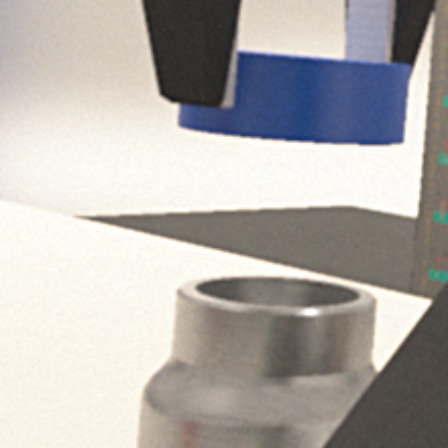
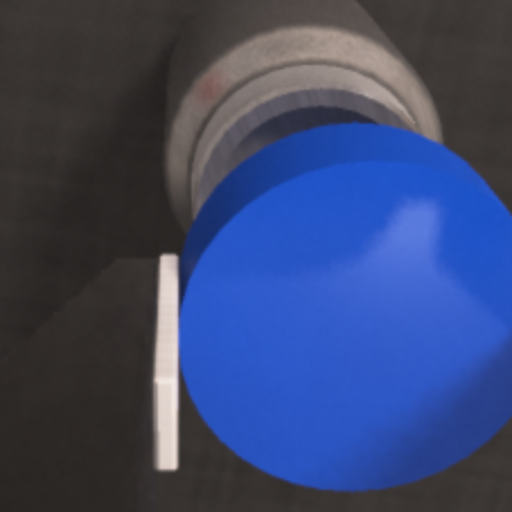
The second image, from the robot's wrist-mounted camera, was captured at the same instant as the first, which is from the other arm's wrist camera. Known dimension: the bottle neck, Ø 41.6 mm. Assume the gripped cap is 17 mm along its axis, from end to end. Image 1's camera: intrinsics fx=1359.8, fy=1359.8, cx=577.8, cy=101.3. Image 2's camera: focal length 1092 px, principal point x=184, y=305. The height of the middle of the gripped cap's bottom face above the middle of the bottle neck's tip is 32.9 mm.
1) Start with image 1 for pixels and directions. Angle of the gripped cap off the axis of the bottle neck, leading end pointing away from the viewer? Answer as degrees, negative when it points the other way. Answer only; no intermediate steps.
0
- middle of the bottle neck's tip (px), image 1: x=278, y=291
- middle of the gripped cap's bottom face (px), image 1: x=292, y=134
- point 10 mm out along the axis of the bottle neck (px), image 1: x=282, y=243
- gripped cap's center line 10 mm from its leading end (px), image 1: x=296, y=87
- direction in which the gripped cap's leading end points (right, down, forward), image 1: [-0.09, 1.00, 0.02]
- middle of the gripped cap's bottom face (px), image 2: x=345, y=284
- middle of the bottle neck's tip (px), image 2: x=316, y=205
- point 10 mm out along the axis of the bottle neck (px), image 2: x=322, y=226
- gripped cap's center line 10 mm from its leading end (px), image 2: x=355, y=315
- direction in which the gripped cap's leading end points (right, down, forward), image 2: [0.00, -0.43, 0.91]
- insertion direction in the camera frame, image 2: [0.00, -0.43, 0.90]
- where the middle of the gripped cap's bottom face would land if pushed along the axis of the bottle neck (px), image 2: x=319, y=204
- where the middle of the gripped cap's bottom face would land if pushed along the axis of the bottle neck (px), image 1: x=279, y=290
